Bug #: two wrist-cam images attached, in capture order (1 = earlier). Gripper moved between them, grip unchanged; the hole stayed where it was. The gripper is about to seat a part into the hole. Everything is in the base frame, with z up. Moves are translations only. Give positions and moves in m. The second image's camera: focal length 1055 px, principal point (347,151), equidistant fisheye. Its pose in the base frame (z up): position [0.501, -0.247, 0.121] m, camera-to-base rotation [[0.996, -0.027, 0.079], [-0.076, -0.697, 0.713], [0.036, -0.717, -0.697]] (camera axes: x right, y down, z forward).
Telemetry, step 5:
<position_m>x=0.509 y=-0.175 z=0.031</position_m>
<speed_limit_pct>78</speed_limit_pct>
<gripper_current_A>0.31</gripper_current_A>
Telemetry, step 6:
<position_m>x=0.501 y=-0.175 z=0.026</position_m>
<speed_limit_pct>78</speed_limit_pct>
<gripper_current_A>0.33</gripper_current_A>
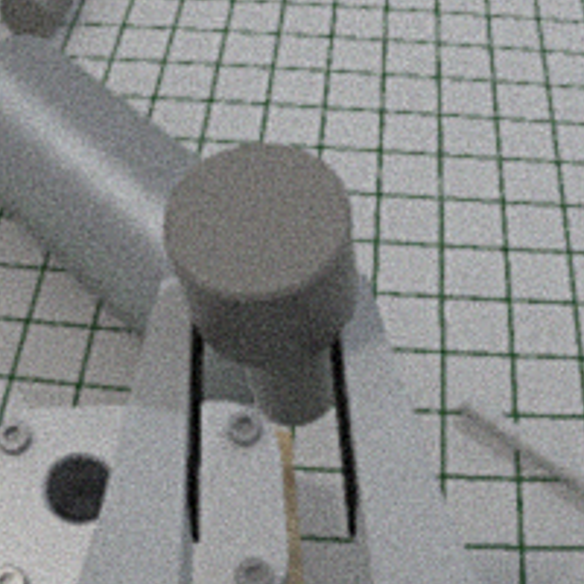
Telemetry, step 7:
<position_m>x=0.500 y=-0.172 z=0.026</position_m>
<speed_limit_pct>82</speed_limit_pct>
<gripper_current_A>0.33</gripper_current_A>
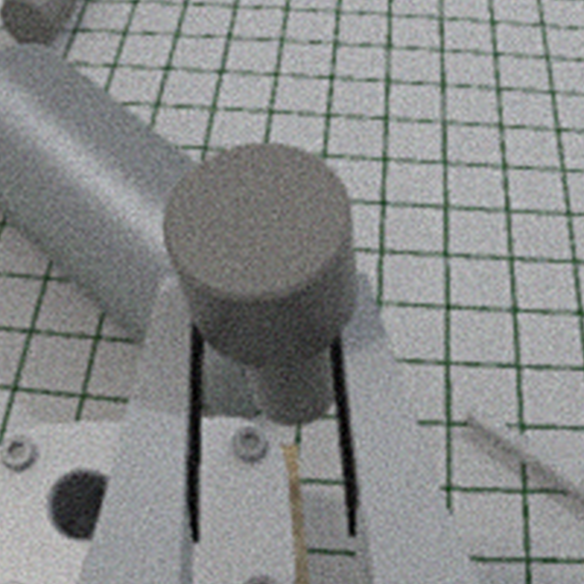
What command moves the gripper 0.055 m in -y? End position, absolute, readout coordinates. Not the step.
x=0.500 y=-0.227 z=0.026
